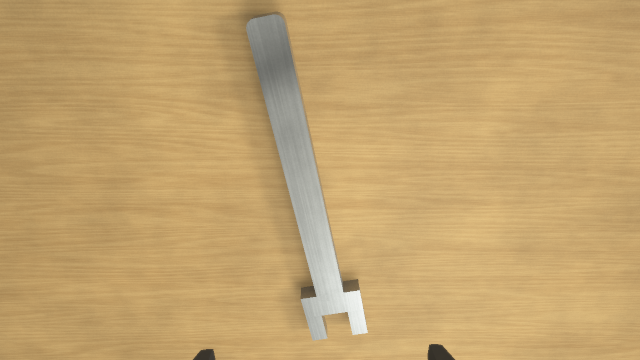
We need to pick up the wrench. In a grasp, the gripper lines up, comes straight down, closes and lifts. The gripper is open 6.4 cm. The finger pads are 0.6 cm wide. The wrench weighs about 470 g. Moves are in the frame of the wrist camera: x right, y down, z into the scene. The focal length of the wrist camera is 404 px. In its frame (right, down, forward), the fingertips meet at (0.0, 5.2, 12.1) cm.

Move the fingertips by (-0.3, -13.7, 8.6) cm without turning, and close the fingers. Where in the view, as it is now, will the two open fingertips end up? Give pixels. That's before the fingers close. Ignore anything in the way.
(253, 15) and (378, 13)

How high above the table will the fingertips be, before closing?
0.3 cm

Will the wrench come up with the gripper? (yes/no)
no
